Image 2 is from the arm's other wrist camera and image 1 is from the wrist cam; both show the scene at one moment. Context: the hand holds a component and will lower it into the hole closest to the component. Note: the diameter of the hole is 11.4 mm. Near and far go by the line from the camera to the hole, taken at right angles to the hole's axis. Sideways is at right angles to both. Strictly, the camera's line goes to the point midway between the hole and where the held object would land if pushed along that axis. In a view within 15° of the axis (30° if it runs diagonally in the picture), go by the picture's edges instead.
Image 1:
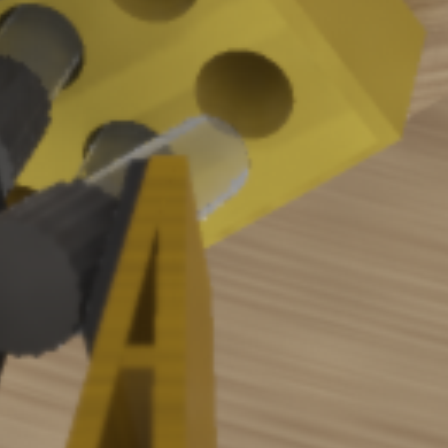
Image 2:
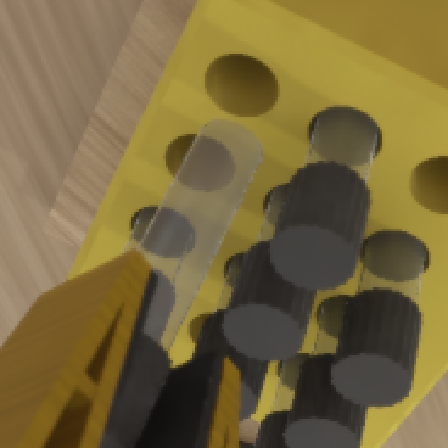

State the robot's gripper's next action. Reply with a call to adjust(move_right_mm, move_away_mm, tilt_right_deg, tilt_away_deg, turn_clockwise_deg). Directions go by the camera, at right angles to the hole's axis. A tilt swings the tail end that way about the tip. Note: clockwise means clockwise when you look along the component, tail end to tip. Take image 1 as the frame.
adjust(0.7, -1.6, 12, 12, 0)

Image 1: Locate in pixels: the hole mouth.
(243, 95)

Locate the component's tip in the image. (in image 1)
(209, 157)

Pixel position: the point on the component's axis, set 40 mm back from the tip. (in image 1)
(57, 260)

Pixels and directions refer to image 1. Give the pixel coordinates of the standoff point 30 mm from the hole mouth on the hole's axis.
(185, 233)

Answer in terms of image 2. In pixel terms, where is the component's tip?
(233, 140)

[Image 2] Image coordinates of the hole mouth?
(241, 86)

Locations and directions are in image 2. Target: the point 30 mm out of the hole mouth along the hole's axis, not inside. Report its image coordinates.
(189, 216)

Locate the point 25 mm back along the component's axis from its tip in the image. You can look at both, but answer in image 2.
(160, 282)

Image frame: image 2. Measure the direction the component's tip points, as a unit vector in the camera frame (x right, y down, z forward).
[0.29, -0.68, 0.67]

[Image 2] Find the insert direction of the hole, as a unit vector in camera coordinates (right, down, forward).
[0.11, -0.52, 0.85]

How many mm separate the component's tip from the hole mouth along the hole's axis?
12 mm

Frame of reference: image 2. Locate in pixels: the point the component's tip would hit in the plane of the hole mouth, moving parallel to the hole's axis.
(252, 90)

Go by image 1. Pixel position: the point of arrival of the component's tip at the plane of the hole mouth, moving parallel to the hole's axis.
(232, 104)

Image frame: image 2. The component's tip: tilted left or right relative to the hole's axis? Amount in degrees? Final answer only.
right, 5°

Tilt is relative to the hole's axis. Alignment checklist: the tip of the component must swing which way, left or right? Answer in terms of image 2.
left
